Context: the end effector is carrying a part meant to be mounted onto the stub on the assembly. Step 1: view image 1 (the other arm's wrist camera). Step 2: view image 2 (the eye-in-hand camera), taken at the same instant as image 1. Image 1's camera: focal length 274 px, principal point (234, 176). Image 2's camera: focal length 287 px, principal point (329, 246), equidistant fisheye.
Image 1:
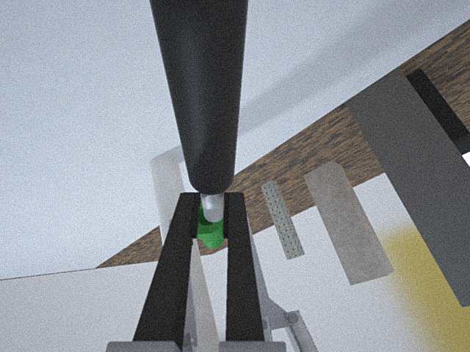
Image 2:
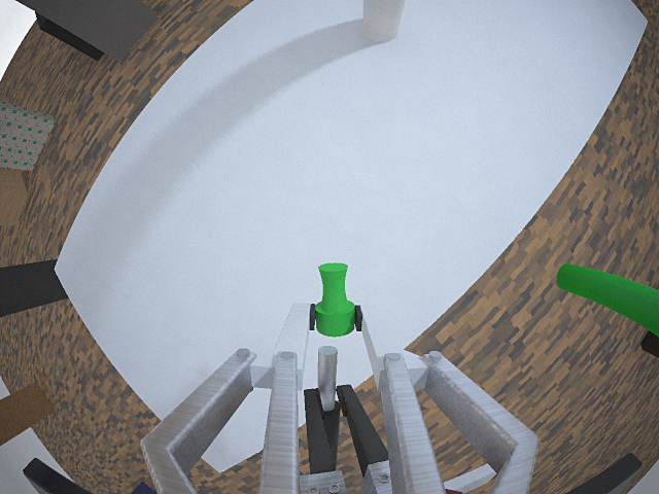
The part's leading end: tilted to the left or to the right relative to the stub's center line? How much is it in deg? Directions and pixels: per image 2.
Right, 4.2°
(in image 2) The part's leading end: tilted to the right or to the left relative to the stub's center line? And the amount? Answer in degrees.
Right, 4.2°
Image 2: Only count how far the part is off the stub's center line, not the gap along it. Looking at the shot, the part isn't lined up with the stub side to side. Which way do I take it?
Left
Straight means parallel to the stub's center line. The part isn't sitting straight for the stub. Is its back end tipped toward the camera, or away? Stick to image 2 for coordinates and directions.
Toward
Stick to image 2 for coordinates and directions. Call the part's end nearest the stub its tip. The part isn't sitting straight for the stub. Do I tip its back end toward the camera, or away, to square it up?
Away
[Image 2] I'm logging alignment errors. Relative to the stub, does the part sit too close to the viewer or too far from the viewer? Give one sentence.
It sits too far from the viewer.
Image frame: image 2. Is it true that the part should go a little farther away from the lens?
No
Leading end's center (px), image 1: (206, 216)
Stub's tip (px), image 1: (213, 212)
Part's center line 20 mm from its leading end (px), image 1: (211, 229)
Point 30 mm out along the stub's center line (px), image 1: (215, 230)
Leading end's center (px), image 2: (335, 327)
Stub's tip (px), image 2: (327, 350)
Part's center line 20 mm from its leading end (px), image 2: (334, 292)
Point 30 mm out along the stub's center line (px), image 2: (329, 297)
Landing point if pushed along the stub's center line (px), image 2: (334, 347)
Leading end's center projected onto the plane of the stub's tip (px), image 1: (205, 207)
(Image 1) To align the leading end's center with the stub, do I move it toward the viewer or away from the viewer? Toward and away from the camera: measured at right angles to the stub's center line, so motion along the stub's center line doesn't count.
Toward
